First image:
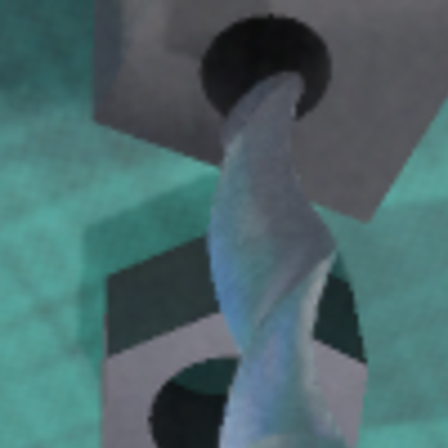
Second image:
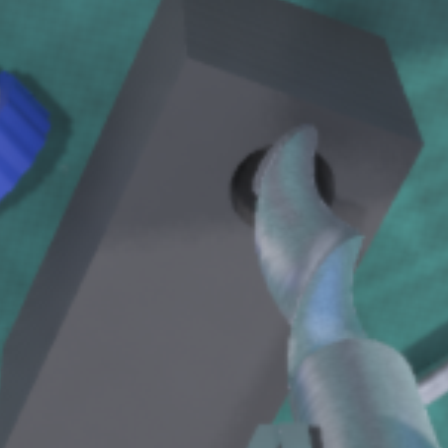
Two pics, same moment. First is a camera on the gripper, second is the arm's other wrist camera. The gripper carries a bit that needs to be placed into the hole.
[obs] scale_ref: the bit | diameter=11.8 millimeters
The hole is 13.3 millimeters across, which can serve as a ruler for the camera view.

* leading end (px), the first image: [261, 111]
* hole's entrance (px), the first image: [266, 72]
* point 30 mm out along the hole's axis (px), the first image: [294, 247]
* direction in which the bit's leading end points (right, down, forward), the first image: [0.05, -0.57, 0.82]
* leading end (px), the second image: [285, 161]
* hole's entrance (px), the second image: [282, 189]
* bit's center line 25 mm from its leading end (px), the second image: [313, 259]
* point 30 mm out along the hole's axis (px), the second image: [308, 329]
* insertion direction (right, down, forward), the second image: [-0.02, -0.39, 0.92]
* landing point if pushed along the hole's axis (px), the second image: [285, 159]
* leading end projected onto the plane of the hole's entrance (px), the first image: [261, 108]
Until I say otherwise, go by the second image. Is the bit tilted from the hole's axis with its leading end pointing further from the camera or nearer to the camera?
further
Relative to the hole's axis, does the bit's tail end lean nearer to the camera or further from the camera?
nearer
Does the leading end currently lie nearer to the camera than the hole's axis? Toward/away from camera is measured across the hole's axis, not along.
yes
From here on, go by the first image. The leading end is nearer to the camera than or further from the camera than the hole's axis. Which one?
further
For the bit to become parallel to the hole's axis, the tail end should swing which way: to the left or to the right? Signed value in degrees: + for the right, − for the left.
2
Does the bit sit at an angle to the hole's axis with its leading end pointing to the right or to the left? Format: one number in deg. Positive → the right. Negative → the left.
2
